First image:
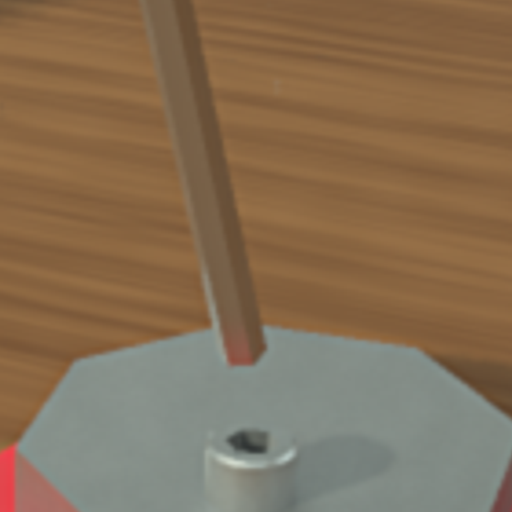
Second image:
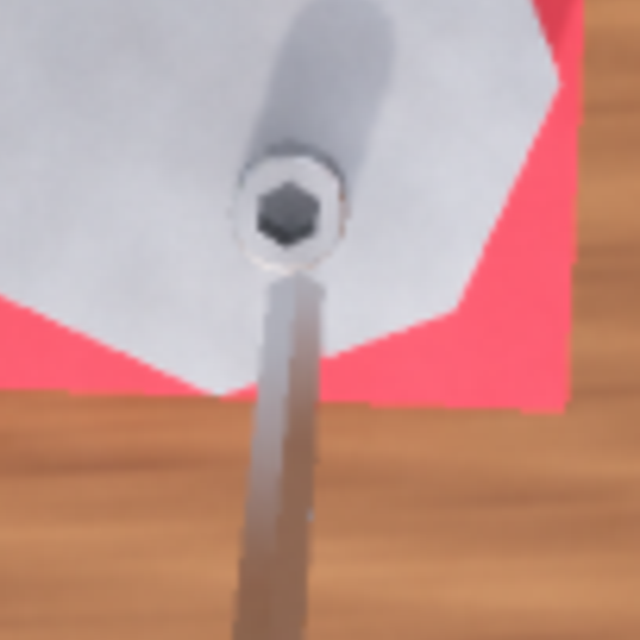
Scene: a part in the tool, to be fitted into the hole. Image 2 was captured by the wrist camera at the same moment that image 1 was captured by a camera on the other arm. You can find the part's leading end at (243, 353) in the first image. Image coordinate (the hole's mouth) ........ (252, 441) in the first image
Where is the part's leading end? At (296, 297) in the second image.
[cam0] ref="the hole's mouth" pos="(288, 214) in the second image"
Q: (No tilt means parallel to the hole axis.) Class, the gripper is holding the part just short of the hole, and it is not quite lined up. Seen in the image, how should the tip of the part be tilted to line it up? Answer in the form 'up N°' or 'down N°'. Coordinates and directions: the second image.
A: down 19°

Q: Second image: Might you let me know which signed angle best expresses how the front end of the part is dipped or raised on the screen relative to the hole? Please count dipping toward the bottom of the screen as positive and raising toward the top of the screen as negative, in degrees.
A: -19°

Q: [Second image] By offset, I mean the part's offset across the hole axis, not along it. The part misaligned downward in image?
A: Yes

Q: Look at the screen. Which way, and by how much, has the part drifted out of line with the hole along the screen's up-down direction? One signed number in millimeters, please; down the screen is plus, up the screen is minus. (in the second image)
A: +3.5 mm

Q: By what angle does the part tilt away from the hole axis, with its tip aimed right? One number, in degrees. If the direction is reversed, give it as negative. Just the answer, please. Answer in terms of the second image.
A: 1

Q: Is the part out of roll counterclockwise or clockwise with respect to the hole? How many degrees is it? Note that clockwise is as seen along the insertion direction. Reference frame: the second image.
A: 0 degrees
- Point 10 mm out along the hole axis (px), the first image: (255, 350)
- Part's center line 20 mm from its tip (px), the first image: (208, 194)
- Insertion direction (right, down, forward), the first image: [-0.04, 0.94, 0.34]
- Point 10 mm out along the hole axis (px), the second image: (283, 244)
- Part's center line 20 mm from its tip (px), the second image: (282, 472)
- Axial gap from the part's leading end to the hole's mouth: 11.4 mm
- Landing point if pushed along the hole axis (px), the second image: (301, 260)
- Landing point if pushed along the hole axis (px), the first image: (239, 458)
